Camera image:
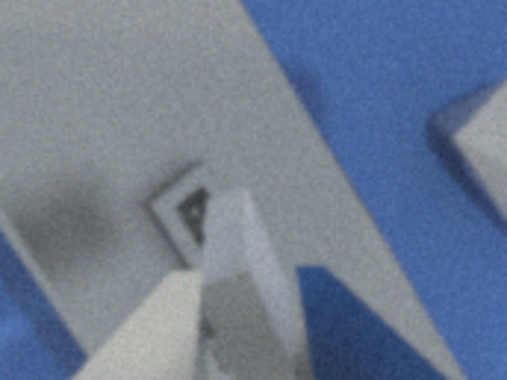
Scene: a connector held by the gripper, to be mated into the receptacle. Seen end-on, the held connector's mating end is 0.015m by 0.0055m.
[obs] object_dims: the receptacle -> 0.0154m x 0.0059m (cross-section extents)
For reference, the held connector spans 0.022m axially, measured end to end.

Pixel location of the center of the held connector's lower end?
x=247, y=243
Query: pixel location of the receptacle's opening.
x=214, y=236
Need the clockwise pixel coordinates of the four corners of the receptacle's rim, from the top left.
x=173, y=207, x=202, y=183, x=254, y=264, x=226, y=289
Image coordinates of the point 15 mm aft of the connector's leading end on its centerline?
x=249, y=307
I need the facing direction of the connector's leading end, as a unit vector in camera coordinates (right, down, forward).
[-0.02, -0.23, 0.97]
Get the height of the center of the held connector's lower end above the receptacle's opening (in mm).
22 mm
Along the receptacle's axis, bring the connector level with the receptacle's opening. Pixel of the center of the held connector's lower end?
x=172, y=227
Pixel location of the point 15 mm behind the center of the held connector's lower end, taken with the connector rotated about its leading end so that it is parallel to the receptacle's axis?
x=312, y=257
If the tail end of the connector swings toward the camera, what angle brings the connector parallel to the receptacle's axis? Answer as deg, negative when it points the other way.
-23
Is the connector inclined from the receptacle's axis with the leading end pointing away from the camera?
Yes
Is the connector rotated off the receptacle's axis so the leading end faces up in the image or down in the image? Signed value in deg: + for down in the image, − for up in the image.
-27
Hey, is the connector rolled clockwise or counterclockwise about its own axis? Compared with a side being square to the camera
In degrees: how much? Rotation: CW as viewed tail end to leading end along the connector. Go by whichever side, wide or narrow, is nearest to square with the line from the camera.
Counterclockwise, 19°
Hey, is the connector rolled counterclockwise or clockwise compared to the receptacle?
Clockwise
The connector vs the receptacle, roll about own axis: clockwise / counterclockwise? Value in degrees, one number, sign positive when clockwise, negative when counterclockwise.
8
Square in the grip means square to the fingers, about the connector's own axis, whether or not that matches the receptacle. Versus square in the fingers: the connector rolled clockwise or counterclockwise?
Counterclockwise
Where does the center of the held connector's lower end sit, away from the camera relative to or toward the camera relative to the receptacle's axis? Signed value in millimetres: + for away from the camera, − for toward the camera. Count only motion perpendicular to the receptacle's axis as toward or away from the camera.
-7
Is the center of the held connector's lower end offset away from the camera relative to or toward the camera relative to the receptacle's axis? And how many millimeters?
Toward, 7 mm
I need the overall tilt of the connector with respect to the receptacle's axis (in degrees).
35°
